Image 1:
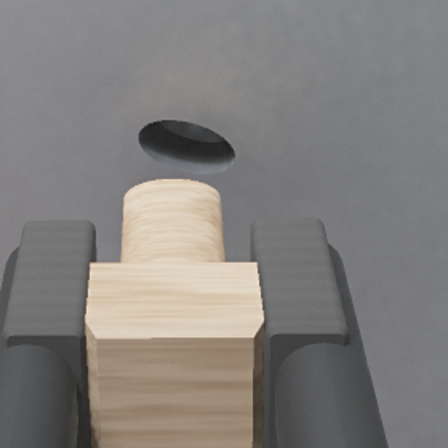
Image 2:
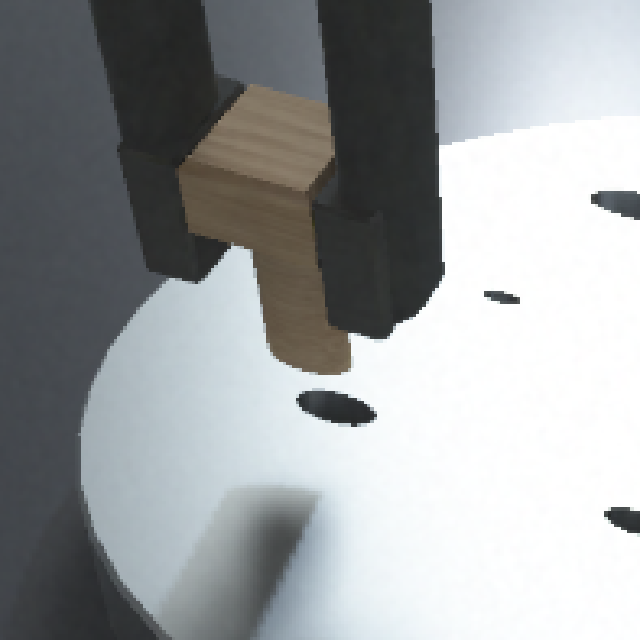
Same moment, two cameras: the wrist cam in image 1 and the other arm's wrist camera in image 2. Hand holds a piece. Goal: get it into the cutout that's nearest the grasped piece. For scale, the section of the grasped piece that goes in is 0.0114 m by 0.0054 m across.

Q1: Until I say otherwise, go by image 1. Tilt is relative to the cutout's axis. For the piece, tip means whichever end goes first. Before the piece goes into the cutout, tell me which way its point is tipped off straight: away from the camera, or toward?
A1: Toward
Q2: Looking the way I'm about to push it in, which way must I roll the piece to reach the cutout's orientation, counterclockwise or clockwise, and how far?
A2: Clockwise, 12.3°.
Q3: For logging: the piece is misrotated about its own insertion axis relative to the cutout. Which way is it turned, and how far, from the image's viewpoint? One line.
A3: counterclockwise 12.3 degrees
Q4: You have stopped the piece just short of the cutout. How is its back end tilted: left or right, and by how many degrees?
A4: Right, 11.1°
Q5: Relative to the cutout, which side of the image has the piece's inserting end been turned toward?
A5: Left
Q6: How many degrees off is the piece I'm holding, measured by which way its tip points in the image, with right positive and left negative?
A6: -11.1°
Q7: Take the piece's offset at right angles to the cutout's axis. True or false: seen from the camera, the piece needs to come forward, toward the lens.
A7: True
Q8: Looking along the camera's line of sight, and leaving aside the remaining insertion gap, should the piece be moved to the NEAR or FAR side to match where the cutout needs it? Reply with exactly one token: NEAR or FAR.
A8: NEAR
